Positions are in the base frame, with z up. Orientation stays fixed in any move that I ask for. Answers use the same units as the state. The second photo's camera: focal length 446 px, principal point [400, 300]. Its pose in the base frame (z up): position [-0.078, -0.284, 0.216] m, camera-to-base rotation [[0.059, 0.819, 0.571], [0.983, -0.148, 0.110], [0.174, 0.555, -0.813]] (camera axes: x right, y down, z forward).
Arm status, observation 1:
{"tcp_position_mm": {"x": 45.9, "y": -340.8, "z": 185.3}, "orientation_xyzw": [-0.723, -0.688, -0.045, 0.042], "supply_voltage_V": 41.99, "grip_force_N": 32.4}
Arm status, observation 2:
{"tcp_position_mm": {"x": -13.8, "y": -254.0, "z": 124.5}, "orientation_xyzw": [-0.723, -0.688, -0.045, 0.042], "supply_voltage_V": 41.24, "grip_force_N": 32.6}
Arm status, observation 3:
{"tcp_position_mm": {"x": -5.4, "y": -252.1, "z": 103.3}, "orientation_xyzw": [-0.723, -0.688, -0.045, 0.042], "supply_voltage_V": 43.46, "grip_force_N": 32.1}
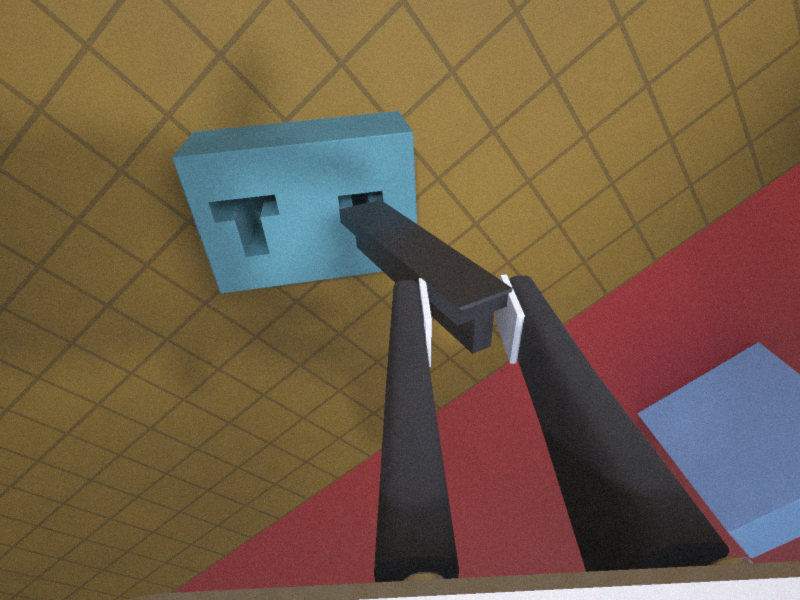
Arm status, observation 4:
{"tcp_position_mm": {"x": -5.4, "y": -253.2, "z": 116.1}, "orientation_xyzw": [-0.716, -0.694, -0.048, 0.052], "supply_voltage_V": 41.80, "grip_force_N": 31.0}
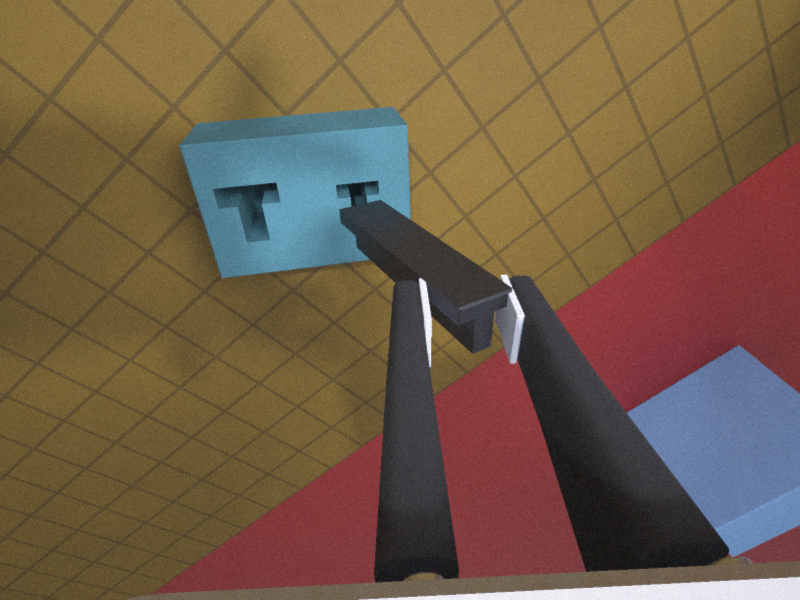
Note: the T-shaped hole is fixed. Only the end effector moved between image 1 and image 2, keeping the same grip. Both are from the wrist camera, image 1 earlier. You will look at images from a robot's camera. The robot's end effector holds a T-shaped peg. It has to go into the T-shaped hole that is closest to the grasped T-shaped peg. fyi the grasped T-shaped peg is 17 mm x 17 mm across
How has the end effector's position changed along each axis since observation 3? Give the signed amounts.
{"x": 0.0, "y": -1.1, "z": 12.8}

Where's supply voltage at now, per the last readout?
41.80 V

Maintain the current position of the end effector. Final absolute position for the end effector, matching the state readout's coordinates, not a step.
{"x": -5.4, "y": -253.2, "z": 116.1}

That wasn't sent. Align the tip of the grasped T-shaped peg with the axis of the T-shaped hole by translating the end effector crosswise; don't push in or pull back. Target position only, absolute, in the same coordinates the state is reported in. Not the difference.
{"x": -5.4, "y": -251.8, "z": 116.1}
